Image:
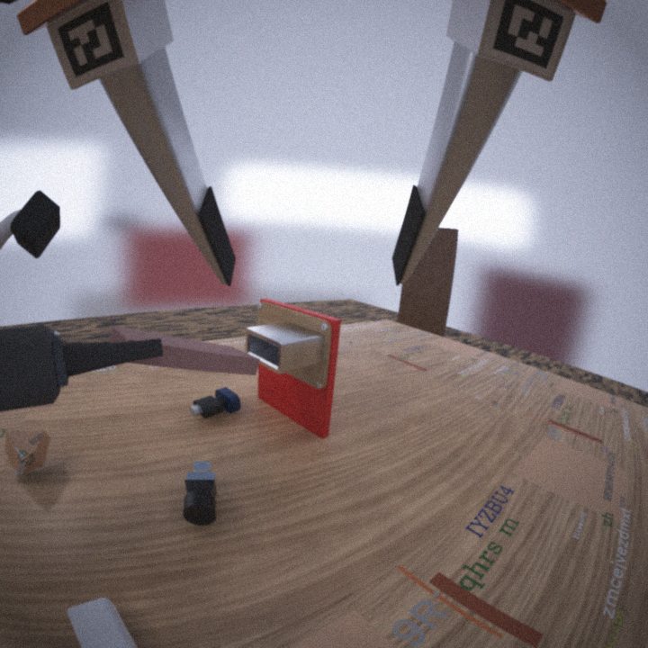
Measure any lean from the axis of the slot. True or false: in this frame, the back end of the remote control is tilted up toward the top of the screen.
True

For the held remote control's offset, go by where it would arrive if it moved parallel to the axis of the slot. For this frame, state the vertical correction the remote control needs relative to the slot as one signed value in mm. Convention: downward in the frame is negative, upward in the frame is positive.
+6.0 mm

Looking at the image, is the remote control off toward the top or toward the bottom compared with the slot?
It's off toward the bottom of the image.

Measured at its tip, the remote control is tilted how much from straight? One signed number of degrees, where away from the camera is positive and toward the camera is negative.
+13°

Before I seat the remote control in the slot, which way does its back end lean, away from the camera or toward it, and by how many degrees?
Toward the camera, by 13 degrees.

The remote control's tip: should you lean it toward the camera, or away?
toward

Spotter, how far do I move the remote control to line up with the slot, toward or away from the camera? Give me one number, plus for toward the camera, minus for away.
+11.7 mm

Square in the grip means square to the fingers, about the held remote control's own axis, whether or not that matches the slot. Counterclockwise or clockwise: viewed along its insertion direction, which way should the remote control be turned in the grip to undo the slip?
It should be turned counterclockwise in the grip.

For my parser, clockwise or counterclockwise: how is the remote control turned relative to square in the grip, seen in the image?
clockwise
